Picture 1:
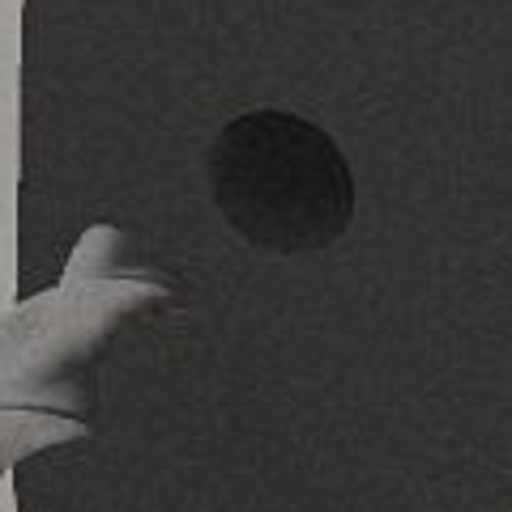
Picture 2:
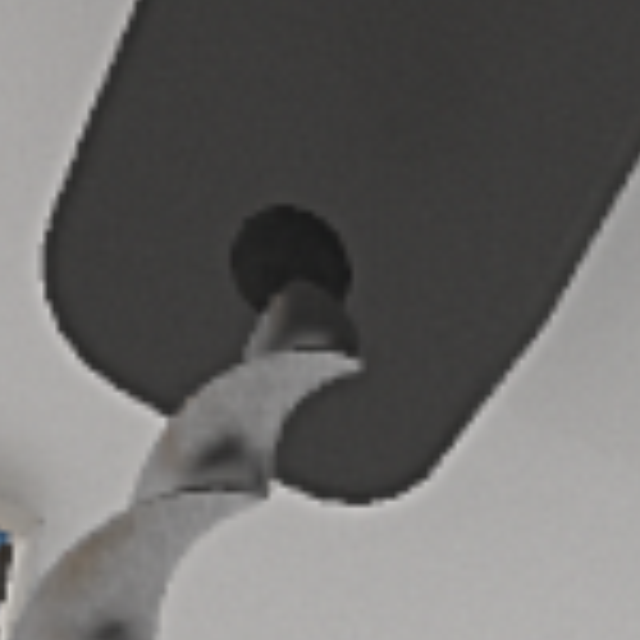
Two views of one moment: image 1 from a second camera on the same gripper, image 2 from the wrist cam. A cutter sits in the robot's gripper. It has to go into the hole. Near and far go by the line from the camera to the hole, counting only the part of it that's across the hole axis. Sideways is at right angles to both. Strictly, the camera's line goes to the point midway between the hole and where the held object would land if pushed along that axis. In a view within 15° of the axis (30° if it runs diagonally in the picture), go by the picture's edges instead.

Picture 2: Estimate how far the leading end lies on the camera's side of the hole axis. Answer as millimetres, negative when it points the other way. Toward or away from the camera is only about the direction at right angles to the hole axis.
6.7

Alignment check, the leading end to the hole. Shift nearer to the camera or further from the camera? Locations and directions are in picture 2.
further

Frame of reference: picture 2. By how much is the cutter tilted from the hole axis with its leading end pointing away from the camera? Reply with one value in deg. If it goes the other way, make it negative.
3
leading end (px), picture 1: [142, 269]
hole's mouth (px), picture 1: [281, 183]
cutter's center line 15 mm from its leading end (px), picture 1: [73, 345]
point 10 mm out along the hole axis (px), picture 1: [255, 223]
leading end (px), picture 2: [326, 324]
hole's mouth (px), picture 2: [290, 267]
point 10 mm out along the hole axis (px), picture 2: [242, 313]
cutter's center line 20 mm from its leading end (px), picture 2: [240, 433]
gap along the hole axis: 12.8 mm
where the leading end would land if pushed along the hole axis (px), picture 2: [383, 265]
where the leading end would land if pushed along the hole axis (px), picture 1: [182, 216]
